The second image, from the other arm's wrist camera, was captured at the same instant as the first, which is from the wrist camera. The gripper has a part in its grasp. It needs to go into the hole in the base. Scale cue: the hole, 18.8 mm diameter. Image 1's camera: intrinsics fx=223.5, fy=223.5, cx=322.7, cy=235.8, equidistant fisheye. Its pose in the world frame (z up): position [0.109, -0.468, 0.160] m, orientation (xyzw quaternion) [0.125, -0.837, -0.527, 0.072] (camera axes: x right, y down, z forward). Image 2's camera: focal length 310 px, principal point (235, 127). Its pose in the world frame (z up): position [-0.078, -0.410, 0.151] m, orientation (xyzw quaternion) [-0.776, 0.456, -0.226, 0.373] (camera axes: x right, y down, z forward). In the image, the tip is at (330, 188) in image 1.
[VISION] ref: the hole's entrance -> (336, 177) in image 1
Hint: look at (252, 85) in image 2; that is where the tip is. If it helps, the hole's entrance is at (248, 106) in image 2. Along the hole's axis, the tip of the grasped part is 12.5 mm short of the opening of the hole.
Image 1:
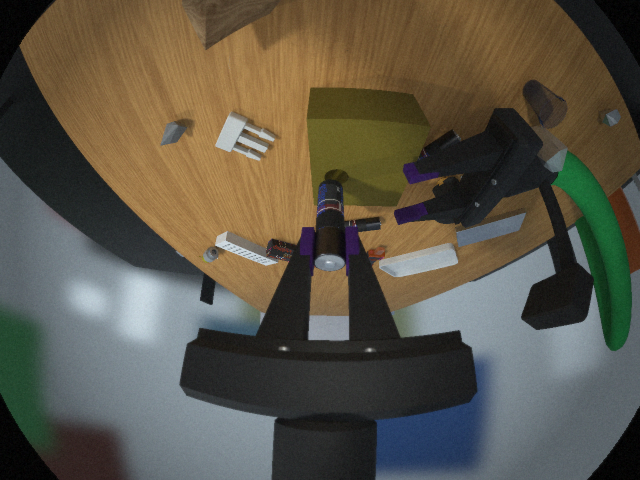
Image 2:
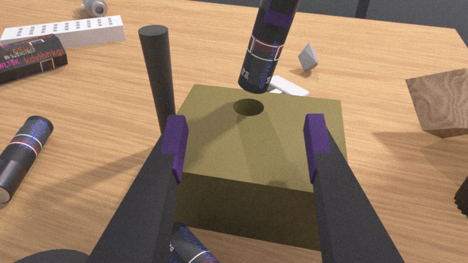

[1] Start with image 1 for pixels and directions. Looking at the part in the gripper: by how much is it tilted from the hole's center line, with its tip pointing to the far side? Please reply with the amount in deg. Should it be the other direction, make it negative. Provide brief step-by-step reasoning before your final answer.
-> If it were straight, the part would be seen about 52° from end-on
It's seen about 39° from end-on
Its tail end leans 52 - 39 = 13° to the near side, so its tip points to the far side
Answer: 13
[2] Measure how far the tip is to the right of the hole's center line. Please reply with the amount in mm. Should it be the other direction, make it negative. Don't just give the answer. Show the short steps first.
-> Tip at (330, 188), hole at (336, 177)
Gap along the axis ≈ 12.5 mm
Pushed straight in, it lands at (330, 176)
Its miss has a component of 5.9 px left
Scale that way ≈ 1.28 px/mm
Offset = 5.9 / 1.28 = 4.6 mm
Answer: -4.6
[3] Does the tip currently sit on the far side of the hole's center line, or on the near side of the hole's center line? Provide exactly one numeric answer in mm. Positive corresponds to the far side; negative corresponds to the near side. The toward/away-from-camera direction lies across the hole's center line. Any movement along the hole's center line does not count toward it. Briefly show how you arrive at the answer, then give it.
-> Image 1: tip at (330, 188), hole at (336, 177)
Image 2: tip at (252, 85), hole at (248, 106)
Let g be the gap along the axis, d the offset away from image 1's camera, and s the offset to the right in image 1
s ≈ -4.6 mm
In image 1 it looks 8.5 mm out along the axis: 0.76 g + 0.65 d + 0.01 s = 8.5
In image 2 it looks 1.9 mm across the axis (right is positive): -0.99 d - 0.1 s = 1.9
Solving: g = 12.5 mm, d = -1.5 mm
Answer: -1.5
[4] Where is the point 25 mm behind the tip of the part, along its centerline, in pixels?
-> (330, 212)
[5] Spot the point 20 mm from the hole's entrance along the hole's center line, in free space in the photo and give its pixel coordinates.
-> (337, 197)
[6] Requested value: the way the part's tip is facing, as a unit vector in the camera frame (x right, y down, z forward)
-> [0.03, -0.78, 0.63]
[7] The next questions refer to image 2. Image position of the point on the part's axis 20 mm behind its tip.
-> (262, 55)
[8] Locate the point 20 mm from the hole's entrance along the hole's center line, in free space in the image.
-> (249, 77)
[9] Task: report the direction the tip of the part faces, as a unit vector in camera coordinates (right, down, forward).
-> [-0.24, 0.74, 0.62]
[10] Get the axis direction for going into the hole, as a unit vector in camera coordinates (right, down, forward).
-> [-0.01, 0.79, 0.62]
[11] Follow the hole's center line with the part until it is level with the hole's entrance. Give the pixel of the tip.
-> (251, 103)
